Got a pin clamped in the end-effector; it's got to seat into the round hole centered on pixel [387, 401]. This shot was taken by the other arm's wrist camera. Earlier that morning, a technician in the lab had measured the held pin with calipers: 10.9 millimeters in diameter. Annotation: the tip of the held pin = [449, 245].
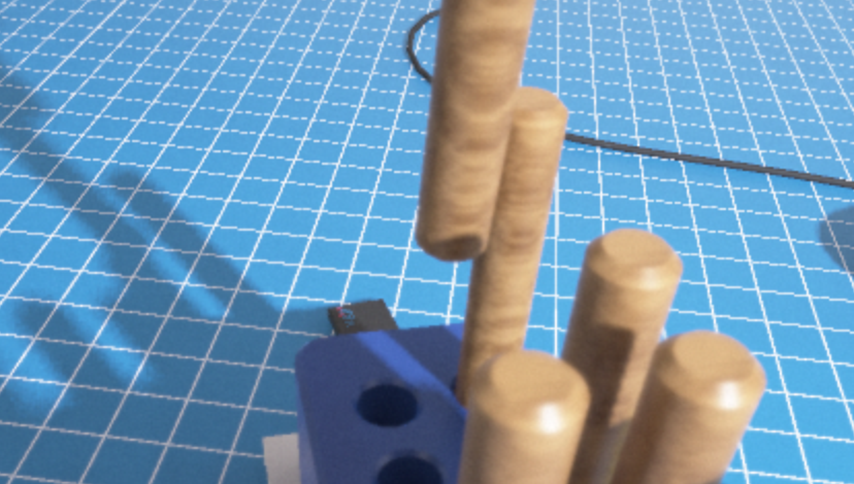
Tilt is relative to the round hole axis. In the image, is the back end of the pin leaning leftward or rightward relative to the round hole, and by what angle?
Rightward, 2°
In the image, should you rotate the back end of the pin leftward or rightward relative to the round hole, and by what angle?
Leftward, 2°
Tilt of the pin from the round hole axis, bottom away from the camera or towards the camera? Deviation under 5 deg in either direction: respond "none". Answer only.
Away
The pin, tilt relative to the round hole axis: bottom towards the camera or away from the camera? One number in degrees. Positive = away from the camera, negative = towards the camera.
+7
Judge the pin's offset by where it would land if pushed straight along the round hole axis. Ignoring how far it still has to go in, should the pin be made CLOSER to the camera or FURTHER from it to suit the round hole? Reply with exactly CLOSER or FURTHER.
FURTHER
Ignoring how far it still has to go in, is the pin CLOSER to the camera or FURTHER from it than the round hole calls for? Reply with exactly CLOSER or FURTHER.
CLOSER
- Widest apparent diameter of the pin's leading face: 51 px
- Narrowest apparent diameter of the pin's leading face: 34 px
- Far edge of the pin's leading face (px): [450, 229]
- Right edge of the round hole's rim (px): [418, 404]
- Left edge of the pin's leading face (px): [424, 242]
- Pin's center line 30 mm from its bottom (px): [478, 60]
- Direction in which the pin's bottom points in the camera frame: [-0.09, 0.62, 0.78]
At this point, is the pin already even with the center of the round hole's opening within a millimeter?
No
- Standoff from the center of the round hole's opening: 36.5 mm
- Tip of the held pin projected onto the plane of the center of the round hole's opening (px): [431, 415]
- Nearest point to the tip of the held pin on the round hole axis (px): [397, 231]
